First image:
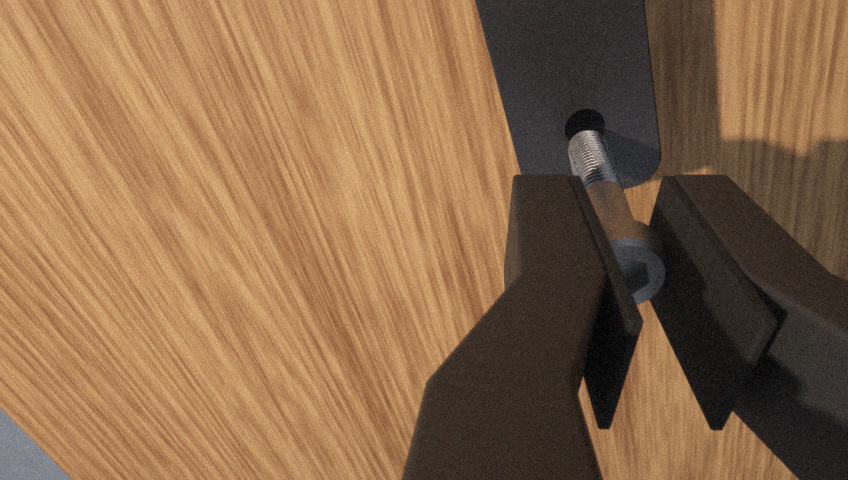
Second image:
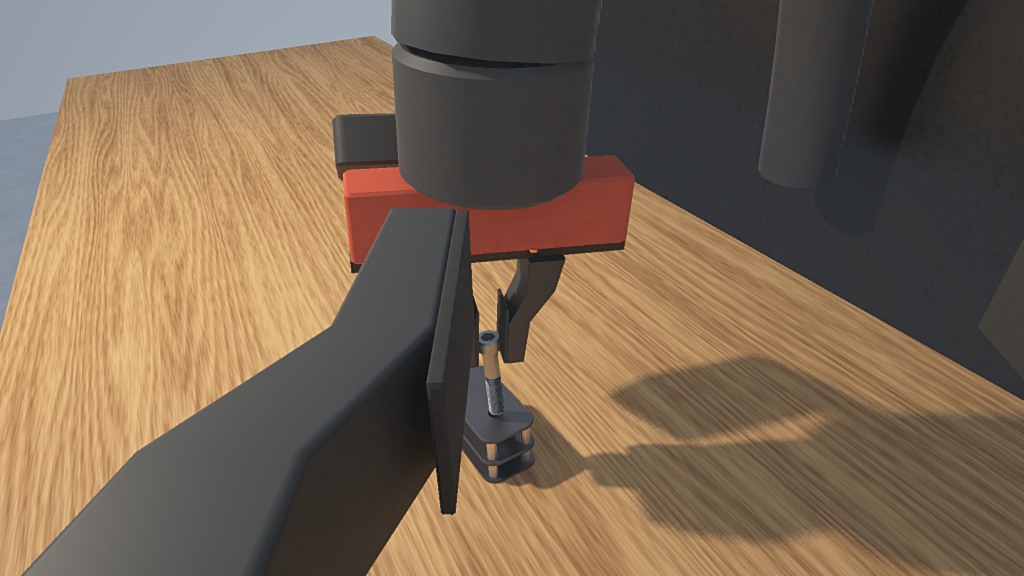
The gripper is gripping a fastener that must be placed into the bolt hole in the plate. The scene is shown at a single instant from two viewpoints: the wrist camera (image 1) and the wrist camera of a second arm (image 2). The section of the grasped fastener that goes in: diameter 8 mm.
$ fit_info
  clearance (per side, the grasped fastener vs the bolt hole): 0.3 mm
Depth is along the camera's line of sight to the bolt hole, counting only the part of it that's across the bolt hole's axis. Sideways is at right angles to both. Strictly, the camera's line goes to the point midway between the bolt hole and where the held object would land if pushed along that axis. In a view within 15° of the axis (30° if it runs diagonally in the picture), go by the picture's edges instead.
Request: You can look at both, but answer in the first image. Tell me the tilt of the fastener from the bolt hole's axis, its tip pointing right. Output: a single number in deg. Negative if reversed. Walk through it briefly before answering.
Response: Tip at x=586, y=146
30 mm back along its center line: x=607, y=219
If it were straight, that would be at x=614, y=221
The difference has a component of 5.4 px left
At about 6.3 px/mm, that's 5.4 / 6.3 = 0.9 mm
Its tail end leans asin(0.9 / 30) = 2° that way, so its tip points right
Answer: 2
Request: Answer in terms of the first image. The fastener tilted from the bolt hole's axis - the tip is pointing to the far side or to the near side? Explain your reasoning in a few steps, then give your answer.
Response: If it were straight, the fastener would be seen about 26° from end-on
It's seen about 25° from end-on
Its tail end leans 26 - 25 = 1° to the near side, so its tip points to the far side
Answer: Far side
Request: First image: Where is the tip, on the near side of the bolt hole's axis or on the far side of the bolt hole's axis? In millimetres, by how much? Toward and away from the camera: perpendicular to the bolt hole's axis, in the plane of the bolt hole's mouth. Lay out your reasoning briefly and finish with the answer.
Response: The first image: tip at x=586, y=146, bolt hole at x=584, y=128
The second image: tip at x=497, y=410, bolt hole at x=496, y=412
Let g be the gap along the axis, d the offset away from the first image's camera, and s the offset to the right in the first image
s ≈ -1.1 mm
In the first image it looks 3.8 mm out along the axis: 0.42 g + 0.91 d + 0.01 s = 3.8
In the second image it looks 1.2 mm out along the axis: 0.73 g - 0.55 d + 0.4 s = 1.2
Solving: g = 4.0 mm, d = 2.3 mm
Answer: Far side, 2.3 mm
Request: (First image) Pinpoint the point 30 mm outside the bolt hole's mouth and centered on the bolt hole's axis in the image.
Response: x=612, y=196
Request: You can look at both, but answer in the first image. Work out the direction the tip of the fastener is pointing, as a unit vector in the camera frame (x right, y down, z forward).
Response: [0.13, -0.55, 0.83]
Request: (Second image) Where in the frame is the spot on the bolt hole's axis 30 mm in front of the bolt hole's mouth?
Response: x=492, y=366
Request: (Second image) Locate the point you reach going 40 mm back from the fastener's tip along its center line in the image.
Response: x=489, y=347
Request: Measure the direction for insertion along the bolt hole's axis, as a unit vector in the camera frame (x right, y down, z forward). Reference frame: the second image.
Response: [0.04, 0.85, 0.53]
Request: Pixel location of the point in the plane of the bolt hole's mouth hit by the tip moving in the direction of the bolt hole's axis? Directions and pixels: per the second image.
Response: x=497, y=415
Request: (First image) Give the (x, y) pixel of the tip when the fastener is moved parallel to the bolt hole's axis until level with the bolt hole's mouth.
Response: x=583, y=139
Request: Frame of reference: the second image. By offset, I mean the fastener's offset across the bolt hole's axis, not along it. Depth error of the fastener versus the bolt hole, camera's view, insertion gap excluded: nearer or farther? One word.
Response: nearer
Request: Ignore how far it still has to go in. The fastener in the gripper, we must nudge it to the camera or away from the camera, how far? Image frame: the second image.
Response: Away from the camera, 2.5 mm.
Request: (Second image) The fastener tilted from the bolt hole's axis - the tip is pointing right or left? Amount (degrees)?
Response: Right, 2°
